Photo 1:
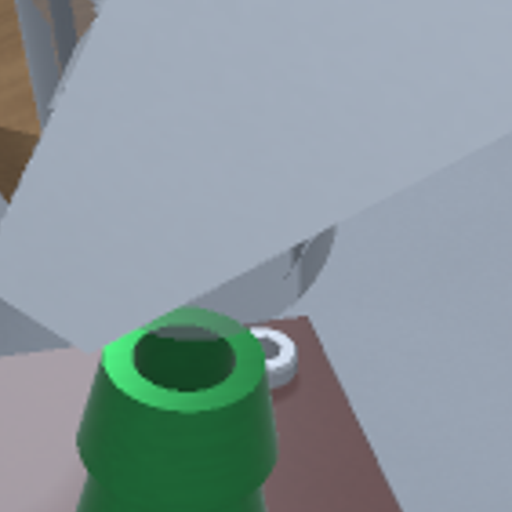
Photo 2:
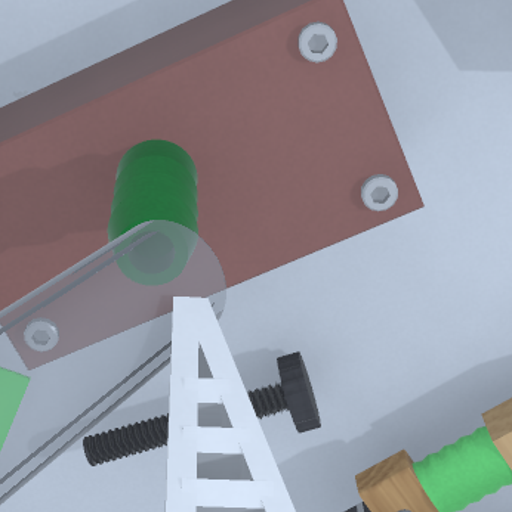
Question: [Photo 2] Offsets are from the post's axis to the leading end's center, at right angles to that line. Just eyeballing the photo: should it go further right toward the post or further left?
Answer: It should go further left.
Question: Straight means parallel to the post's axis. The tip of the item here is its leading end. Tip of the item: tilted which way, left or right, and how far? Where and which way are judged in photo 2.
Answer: 29° to the right
